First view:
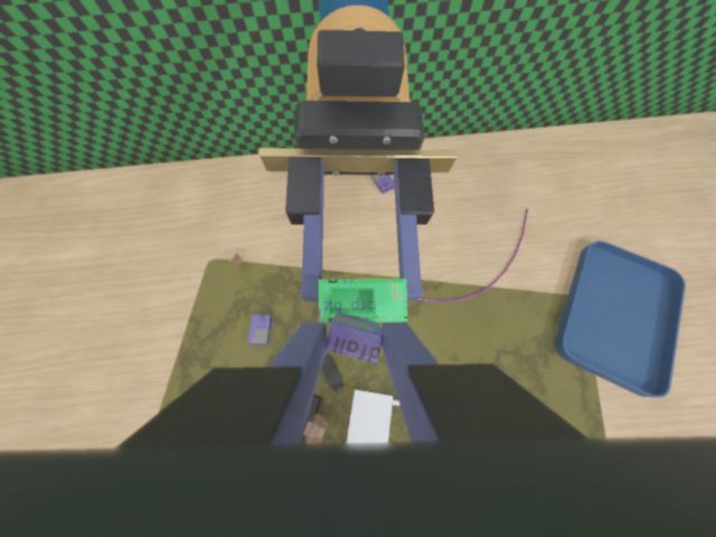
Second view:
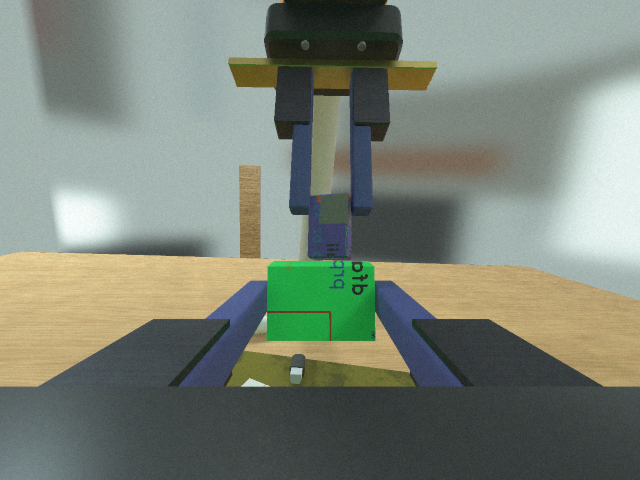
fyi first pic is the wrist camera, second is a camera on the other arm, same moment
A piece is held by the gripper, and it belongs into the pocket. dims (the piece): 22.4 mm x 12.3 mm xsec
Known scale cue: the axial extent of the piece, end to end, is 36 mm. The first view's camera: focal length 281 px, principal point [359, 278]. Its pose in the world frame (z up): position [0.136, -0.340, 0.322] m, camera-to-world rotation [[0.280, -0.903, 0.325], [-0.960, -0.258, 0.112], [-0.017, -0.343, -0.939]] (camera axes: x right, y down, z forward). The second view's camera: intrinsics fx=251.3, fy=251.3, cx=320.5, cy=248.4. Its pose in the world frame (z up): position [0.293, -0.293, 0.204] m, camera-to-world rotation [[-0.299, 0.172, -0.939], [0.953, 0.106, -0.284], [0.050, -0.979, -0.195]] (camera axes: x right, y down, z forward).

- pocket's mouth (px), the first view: [352, 301]
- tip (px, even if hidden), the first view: [354, 327]
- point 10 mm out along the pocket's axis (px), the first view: [352, 300]
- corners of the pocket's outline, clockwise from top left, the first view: [331, 289], [373, 289], [373, 312], [331, 313]
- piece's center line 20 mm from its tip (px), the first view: [354, 334]
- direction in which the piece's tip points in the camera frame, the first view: [-0.02, 0.01, 1.00]
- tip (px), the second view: [330, 259]
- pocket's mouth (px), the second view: [332, 260]
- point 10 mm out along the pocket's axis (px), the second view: [332, 241]
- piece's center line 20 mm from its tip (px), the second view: [330, 224]
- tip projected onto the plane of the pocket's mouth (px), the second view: [330, 261]
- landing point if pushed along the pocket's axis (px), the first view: [354, 327]
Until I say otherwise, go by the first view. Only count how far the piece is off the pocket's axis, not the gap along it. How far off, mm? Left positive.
-1 mm
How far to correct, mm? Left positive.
1 mm
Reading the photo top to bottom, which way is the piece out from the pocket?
Toward the bottom
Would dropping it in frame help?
No
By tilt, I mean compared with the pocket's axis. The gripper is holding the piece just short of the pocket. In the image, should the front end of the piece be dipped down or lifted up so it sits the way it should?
down
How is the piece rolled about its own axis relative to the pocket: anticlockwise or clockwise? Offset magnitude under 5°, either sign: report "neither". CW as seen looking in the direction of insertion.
clockwise
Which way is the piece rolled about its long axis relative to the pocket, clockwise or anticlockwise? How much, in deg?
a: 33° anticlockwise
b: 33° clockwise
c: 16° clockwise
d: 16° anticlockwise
c
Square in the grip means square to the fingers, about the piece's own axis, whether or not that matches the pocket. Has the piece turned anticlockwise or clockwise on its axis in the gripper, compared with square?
clockwise
